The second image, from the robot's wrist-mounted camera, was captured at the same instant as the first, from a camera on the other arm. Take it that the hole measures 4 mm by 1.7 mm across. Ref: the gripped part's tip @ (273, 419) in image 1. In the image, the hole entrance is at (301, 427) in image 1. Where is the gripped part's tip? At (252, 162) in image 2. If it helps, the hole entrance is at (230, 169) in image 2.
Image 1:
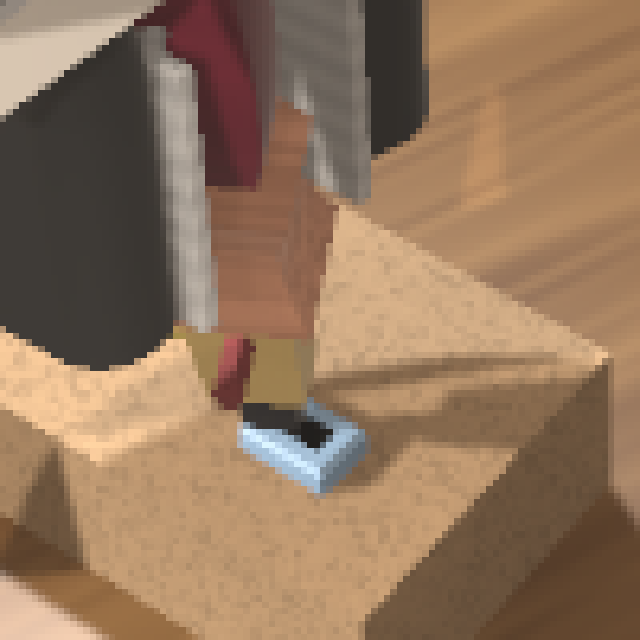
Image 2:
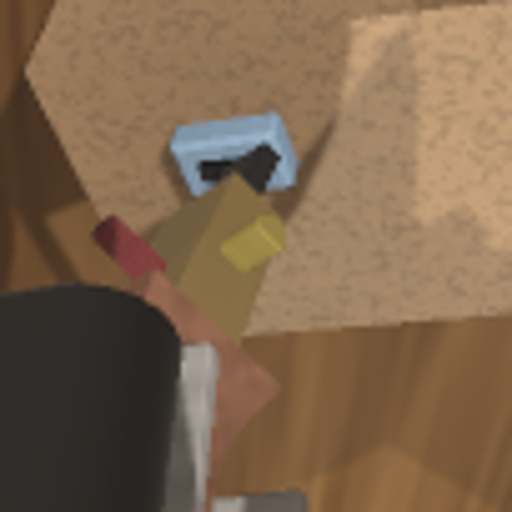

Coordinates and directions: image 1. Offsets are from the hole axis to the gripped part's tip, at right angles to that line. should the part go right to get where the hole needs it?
yes
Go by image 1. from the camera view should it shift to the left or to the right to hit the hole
to the right
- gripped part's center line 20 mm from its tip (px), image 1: (232, 253)
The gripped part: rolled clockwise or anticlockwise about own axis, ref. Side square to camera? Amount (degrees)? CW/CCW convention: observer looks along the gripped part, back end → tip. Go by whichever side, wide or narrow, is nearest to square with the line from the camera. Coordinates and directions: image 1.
Hard to tell from this view: somewhere between 30° clockwise and 3° anticlockwise. A closer look or another angle would help.
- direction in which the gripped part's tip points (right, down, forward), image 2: [0.14, -0.74, 0.66]
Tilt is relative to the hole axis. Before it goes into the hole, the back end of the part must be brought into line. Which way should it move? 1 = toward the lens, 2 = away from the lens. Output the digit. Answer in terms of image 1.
2
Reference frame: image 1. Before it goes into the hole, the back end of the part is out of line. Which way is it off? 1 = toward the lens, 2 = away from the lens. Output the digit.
1
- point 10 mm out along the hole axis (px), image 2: (199, 287)
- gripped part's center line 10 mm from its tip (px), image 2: (203, 263)
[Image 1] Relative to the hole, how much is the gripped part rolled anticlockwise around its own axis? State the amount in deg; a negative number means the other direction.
+28
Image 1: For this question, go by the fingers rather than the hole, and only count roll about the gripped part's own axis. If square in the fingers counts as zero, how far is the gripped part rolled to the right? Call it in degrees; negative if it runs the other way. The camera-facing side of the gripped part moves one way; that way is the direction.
+29
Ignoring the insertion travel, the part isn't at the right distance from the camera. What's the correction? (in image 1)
Bring it closer to the camera.
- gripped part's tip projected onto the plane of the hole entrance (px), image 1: (274, 421)
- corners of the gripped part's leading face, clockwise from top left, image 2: (224, 167), (266, 139), (282, 156), (240, 183)
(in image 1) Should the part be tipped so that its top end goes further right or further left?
right
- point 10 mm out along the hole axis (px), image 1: (288, 327)
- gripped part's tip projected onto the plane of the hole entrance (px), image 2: (253, 159)
